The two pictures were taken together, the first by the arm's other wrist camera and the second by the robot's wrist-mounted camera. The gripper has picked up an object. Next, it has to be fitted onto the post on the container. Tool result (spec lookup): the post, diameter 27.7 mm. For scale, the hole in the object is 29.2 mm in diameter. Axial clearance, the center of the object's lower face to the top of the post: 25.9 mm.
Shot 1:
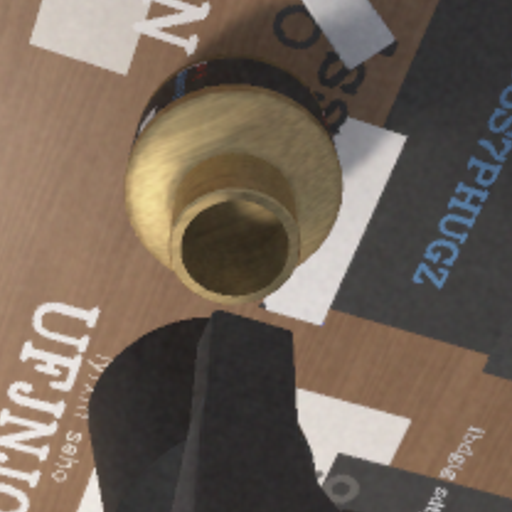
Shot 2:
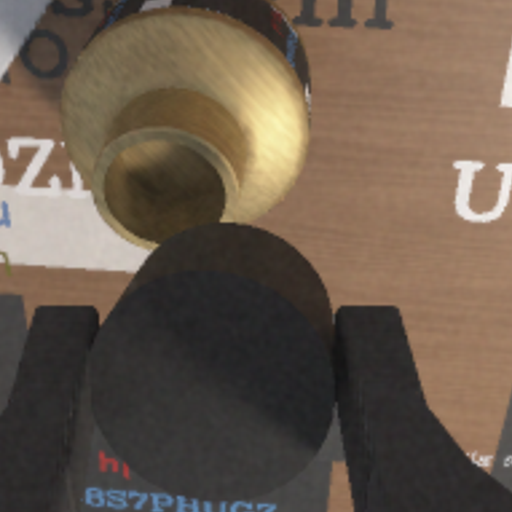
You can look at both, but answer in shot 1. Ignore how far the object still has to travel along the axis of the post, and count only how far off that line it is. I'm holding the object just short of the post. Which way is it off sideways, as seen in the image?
Left.
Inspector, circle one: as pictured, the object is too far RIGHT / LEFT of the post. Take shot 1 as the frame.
Left
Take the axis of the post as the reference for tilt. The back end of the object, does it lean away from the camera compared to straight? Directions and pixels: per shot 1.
Yes
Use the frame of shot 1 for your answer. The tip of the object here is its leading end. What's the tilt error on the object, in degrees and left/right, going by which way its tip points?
18.7° left
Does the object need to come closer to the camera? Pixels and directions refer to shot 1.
Yes.
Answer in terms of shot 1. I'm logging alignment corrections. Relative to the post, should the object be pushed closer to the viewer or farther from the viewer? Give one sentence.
It should be pushed closer to the viewer.
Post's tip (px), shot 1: (235,249)
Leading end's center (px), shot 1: (179,391)
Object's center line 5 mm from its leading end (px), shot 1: (187,414)
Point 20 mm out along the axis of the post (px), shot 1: (236,313)
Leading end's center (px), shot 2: (228,321)
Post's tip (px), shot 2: (164,194)
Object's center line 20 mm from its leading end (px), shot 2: (210,383)
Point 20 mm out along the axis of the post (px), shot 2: (143,263)
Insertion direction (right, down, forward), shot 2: [0.11, -0.50, 0.86]
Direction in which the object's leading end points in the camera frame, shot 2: [0.13, -0.19, 0.97]
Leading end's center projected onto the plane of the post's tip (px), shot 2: (241,224)
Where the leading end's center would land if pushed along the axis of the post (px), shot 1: (187,297)
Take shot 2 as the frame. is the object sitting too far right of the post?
yes
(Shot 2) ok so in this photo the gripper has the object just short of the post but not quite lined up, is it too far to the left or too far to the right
too far to the right
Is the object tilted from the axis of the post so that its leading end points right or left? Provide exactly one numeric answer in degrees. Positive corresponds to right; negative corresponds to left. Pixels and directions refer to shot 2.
5.1
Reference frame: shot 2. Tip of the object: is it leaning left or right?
Right.
